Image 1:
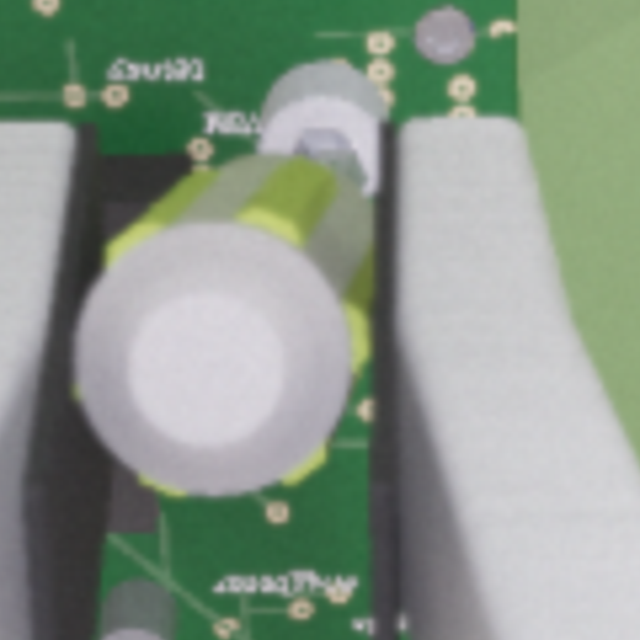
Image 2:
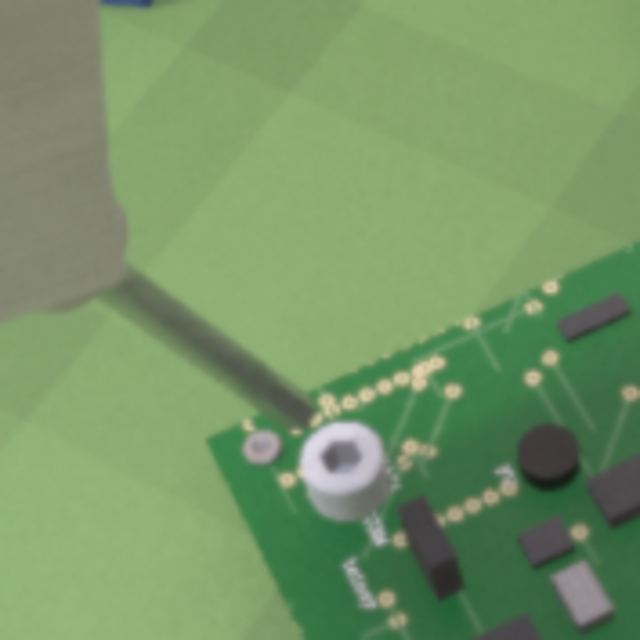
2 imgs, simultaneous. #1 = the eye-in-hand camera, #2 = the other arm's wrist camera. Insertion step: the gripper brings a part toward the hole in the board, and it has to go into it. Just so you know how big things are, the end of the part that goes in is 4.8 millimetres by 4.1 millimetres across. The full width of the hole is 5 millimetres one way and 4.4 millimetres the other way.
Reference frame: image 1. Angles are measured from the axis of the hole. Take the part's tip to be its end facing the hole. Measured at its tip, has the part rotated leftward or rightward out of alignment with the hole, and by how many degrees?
Rightward, 4°
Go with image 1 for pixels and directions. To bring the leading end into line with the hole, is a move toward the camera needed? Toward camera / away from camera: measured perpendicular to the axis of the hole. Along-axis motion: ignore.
no
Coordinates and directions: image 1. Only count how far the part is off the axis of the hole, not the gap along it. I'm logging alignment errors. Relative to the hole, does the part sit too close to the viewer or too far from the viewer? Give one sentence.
It sits too close to the viewer.
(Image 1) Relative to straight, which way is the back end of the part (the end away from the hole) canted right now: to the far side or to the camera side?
Camera side
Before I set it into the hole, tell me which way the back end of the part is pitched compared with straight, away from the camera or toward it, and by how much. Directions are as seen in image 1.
Toward the camera by 20°
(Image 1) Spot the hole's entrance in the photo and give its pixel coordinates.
[322, 158]
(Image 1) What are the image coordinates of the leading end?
[337, 178]
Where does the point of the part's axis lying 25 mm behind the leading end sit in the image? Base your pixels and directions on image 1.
[310, 218]
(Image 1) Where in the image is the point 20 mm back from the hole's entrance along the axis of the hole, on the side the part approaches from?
[314, 282]
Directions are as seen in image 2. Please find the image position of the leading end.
[299, 413]
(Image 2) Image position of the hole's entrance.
[341, 455]
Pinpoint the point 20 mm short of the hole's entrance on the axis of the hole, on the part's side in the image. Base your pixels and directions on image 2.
[315, 363]
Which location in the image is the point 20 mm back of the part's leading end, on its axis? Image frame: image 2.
[215, 353]
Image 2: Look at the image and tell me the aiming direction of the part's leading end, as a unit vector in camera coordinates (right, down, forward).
[0.34, 0.38, 0.86]
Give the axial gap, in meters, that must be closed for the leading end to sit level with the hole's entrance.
0.0097 m
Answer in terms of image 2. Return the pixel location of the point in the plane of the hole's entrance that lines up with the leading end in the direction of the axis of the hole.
[313, 457]
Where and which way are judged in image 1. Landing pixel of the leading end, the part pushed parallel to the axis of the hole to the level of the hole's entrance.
[340, 121]
